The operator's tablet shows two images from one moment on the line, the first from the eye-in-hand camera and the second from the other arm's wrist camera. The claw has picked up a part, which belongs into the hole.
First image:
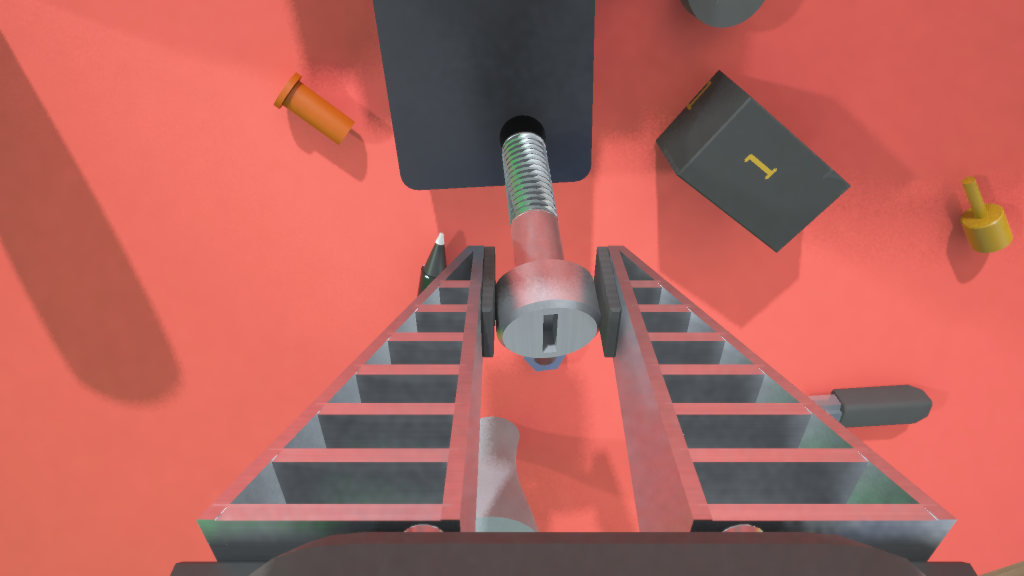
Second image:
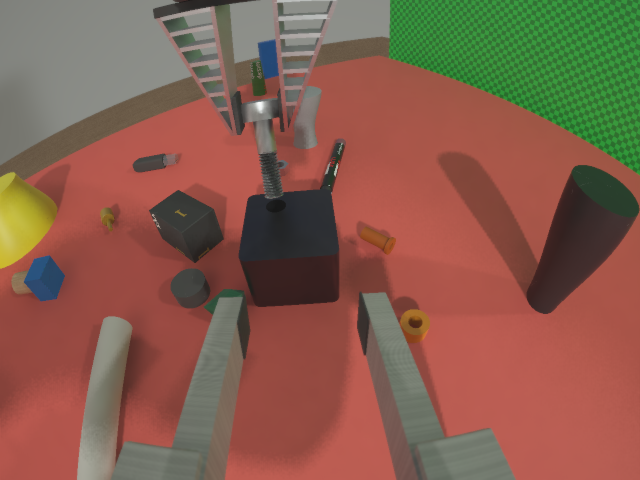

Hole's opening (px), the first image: [522, 138]
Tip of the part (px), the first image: [523, 148]
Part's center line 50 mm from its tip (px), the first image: [545, 300]
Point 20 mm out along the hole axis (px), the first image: [525, 165]
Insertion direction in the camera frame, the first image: [-0.02, -0.55, 0.84]
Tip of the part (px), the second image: [274, 196]
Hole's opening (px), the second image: [276, 205]
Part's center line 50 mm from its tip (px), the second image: [261, 115]
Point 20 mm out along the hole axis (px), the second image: [271, 179]
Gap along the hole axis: 8 mm
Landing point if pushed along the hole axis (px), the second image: [276, 205]
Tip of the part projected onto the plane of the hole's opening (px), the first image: [522, 138]

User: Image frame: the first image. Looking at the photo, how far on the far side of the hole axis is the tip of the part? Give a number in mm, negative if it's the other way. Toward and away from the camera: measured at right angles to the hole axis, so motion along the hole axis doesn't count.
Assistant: 0

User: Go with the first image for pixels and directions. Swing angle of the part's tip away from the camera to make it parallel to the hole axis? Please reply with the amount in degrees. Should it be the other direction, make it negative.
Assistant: 21.3

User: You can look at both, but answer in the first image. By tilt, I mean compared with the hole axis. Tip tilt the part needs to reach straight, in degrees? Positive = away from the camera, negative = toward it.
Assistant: +21.3°

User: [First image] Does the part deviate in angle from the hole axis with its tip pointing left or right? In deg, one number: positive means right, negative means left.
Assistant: -1.4
